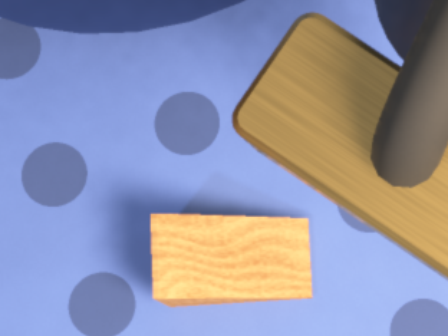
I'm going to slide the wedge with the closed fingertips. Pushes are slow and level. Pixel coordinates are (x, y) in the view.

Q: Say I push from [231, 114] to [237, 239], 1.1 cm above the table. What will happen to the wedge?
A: It slides, and turns clockwise by about 25° (seen from above).
